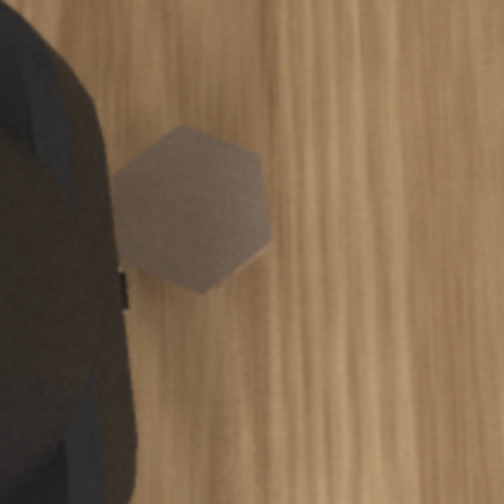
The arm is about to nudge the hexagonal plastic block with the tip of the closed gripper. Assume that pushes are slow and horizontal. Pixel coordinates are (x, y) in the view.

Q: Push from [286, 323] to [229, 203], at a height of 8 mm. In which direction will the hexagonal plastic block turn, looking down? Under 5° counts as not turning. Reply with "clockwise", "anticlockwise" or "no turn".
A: anticlockwise
